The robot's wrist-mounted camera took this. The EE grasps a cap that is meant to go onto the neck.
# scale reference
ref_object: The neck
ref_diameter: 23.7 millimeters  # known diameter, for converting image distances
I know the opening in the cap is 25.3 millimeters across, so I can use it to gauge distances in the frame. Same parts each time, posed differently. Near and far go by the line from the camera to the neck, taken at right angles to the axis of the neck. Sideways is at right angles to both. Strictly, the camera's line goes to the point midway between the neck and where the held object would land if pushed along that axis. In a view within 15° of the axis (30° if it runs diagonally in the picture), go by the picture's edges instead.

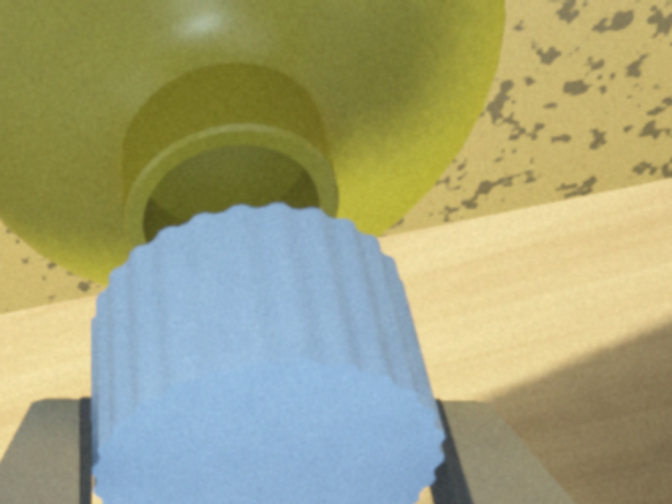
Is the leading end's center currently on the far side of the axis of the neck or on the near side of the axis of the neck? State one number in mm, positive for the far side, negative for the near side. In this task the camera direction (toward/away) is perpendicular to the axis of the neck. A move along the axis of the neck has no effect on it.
0.0
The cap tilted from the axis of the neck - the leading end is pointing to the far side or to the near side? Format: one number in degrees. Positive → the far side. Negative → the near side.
0
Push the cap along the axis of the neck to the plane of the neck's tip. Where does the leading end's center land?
[230, 219]

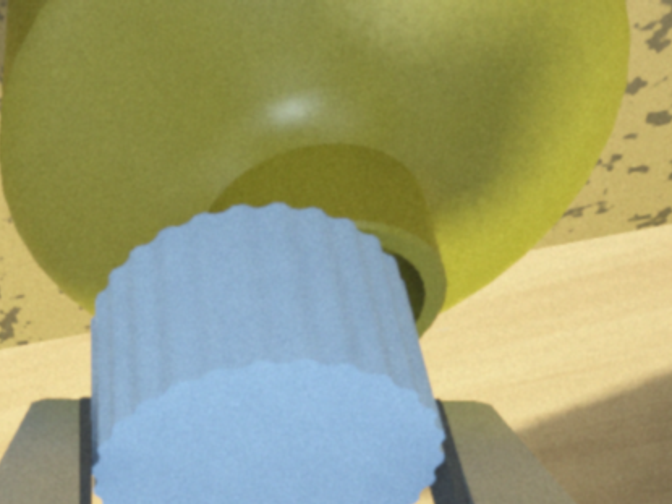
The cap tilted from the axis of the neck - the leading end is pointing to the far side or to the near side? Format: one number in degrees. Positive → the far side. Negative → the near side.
2
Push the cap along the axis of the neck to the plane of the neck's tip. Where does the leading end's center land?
[243, 320]

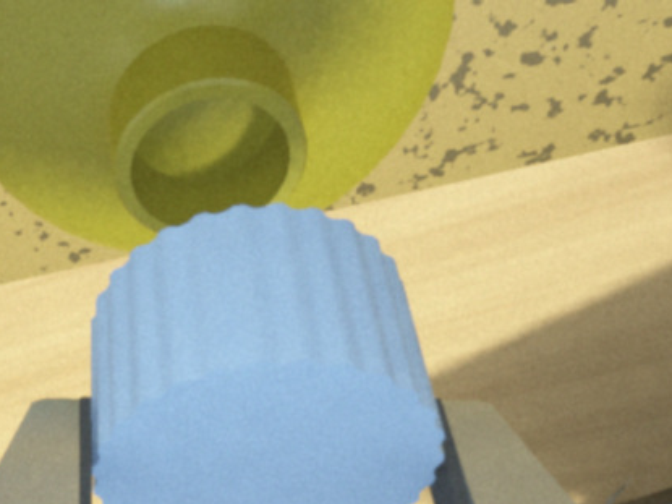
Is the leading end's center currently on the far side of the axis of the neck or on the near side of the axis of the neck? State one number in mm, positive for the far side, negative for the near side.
-3.6
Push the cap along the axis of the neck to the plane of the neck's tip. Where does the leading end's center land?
[215, 142]

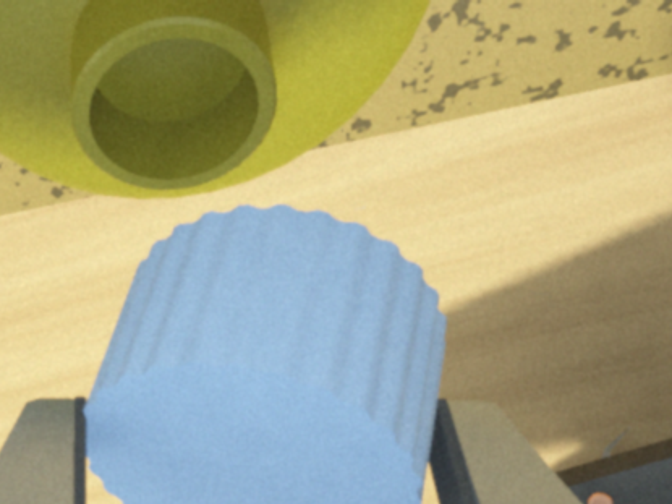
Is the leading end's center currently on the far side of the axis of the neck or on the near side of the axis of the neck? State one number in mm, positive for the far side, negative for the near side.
3.1
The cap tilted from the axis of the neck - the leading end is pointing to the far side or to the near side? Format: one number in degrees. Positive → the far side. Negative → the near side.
4
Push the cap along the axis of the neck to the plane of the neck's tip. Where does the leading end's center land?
[254, 122]

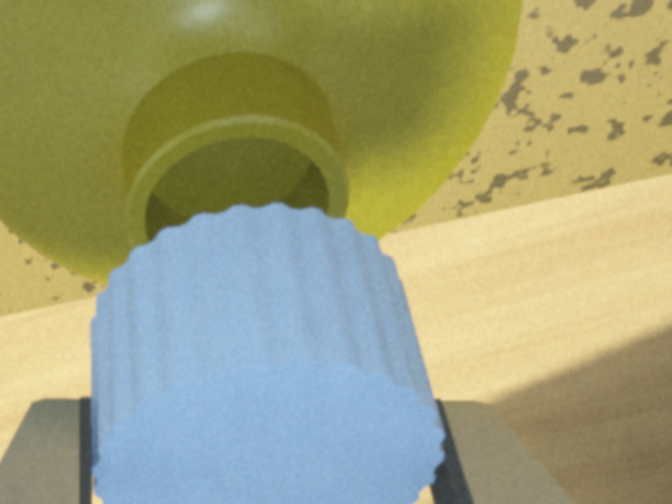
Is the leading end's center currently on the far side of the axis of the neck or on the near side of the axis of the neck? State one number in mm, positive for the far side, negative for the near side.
3.0
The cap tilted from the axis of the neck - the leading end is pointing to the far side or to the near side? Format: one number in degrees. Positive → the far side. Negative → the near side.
0
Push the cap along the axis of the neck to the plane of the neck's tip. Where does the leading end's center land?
[232, 238]

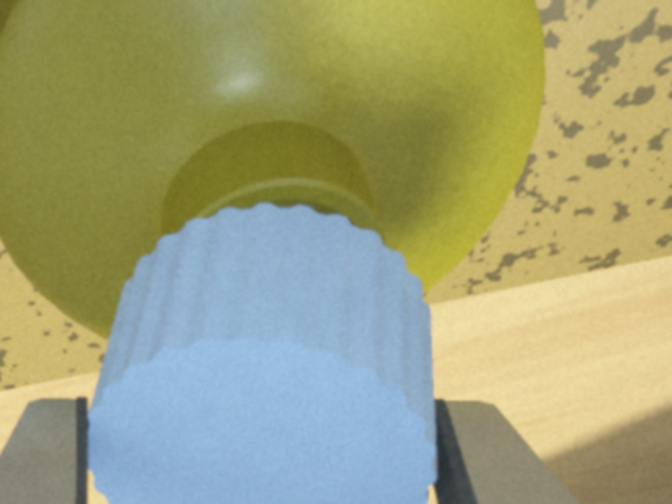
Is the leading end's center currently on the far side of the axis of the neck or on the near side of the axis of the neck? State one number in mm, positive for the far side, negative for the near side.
-0.7
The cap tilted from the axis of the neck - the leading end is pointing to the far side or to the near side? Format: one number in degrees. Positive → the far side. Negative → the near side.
4
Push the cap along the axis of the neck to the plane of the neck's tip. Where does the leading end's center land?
[257, 276]

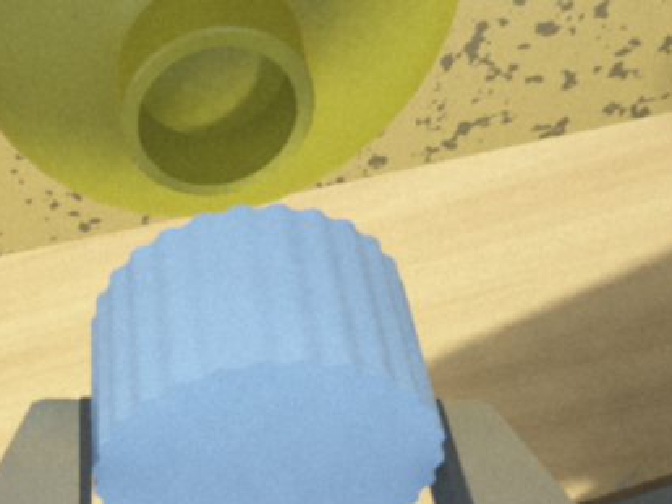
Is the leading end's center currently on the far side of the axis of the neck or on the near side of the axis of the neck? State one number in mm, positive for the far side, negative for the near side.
-0.6
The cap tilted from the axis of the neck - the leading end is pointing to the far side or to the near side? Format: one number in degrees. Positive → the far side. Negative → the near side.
0
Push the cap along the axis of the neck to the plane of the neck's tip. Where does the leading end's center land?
[217, 115]

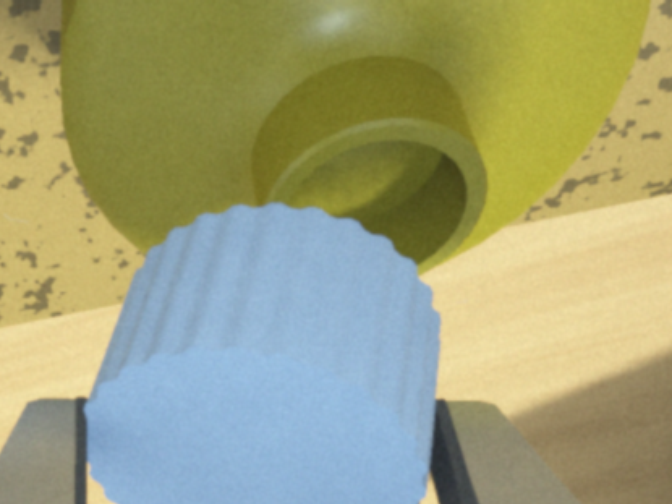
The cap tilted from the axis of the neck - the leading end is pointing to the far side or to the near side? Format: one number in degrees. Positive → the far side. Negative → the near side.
7
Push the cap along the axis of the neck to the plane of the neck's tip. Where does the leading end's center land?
[261, 234]
